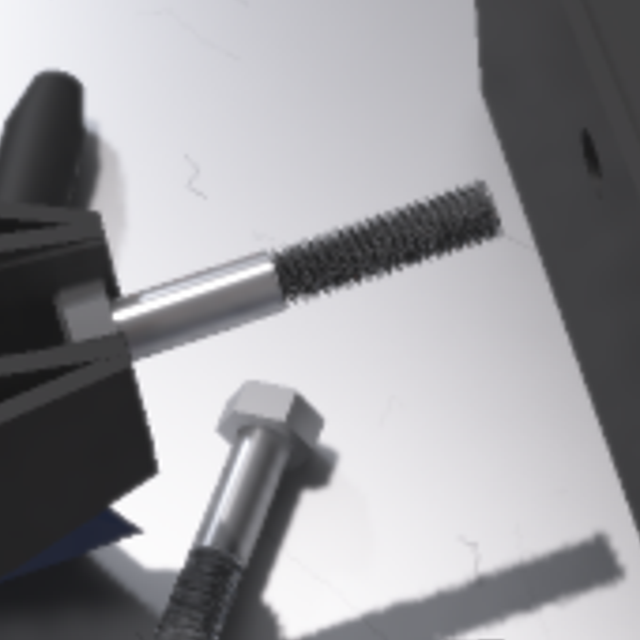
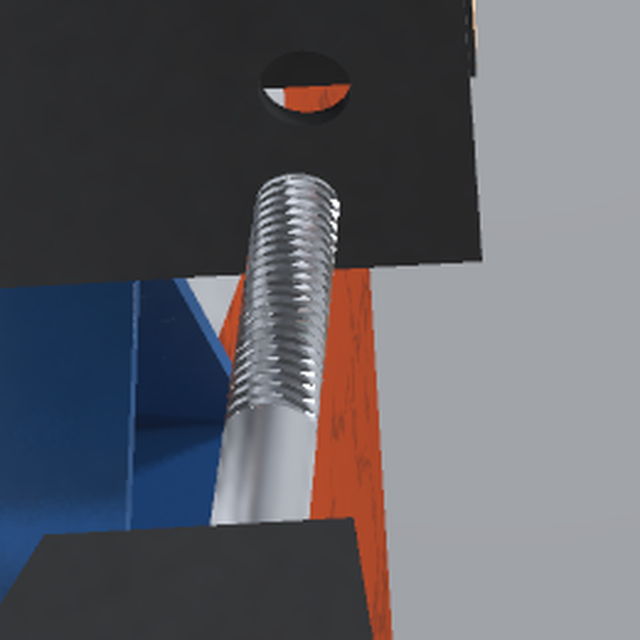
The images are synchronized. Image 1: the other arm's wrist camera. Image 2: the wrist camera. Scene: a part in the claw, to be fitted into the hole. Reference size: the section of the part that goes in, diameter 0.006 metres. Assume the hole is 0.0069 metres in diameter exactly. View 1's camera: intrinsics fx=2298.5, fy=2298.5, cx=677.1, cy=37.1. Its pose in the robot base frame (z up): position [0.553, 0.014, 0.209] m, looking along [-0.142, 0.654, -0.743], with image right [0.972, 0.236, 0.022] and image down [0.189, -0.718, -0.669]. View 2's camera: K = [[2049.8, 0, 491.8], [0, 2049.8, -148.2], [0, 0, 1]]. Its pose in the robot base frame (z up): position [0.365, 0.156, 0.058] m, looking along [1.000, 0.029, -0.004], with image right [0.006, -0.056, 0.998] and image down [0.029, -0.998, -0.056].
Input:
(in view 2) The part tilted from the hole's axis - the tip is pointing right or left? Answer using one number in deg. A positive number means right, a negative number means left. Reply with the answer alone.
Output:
1
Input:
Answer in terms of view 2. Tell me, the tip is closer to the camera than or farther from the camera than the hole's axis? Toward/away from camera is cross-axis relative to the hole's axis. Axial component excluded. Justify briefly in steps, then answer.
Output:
View 2: tip at [297, 201], hole at [304, 88]
View 1: tip at [491, 208], hole at [592, 163]
Let g be the gap along the axis, d the offset away from view 2's camera, and s the offset to the right in view 2
s ≈ 0.2 mm
In view 2 it looks 7.9 mm out along the axis: 0.6 g + 0.8 d = 7.9
In view 1 it looks 9.9 mm out along the axis: 0.98 g - 0.08 d - 0.16 s = 9.9
Solving: g = 10.3 mm, d = 2.1 mm
=> farther
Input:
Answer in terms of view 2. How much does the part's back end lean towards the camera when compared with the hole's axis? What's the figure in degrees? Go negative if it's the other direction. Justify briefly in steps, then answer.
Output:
If it were straight, the part would be seen about 40° from end-on
It's seen about 45° from end-on
Its back end leans 45 - 40 = 5° farther from the camera, so its tip points closer to the camera
=> -5
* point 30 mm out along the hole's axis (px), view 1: [273, 240]
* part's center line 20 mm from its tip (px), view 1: [280, 278]
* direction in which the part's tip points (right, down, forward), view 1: [0.92, -0.30, 0.25]
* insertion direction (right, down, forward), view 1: [0.95, -0.22, 0.22]
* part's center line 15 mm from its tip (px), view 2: [278, 366]
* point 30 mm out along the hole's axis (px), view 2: [278, 381]
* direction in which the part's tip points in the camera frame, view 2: [0.01, -0.57, 0.82]
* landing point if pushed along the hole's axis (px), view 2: [305, 112]
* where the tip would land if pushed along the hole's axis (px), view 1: [599, 182]
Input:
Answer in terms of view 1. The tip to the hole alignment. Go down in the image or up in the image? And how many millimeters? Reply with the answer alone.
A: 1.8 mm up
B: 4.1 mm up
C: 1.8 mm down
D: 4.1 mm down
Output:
A
